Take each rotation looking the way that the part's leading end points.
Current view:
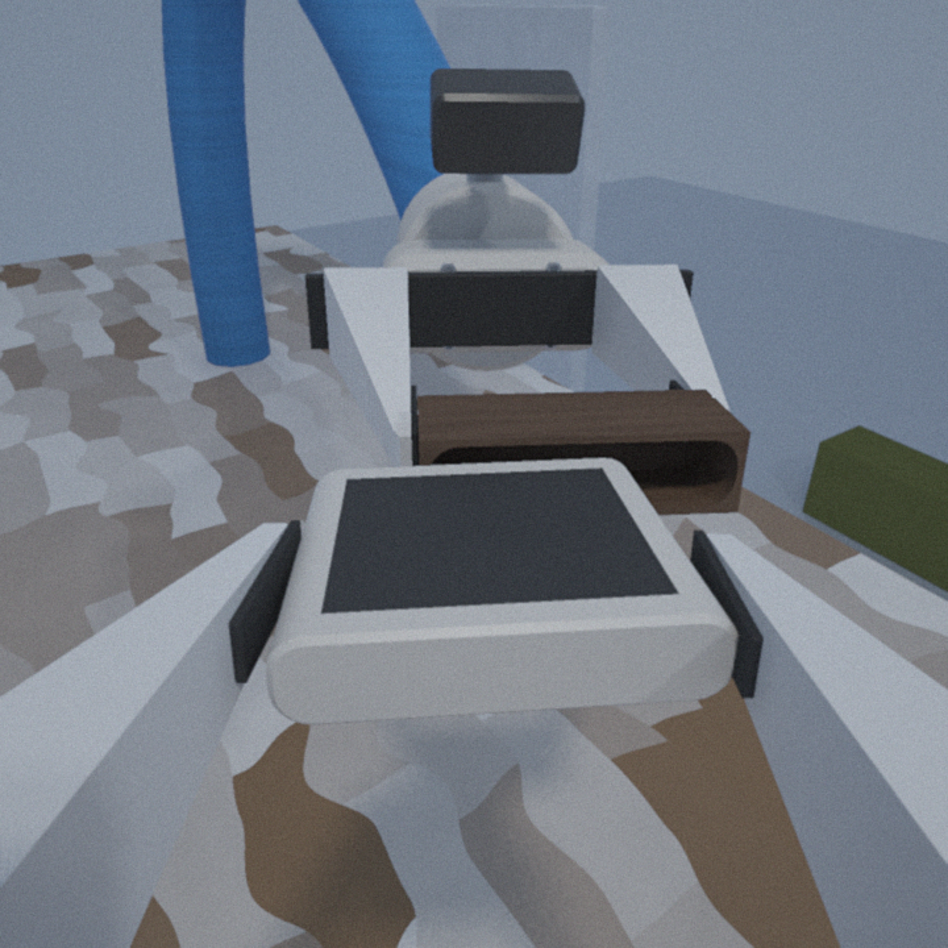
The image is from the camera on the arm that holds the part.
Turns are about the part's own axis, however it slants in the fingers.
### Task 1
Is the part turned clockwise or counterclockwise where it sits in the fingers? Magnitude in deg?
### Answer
Counterclockwise, 1.5°
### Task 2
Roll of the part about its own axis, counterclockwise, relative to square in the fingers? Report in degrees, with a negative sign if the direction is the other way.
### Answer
+1.5
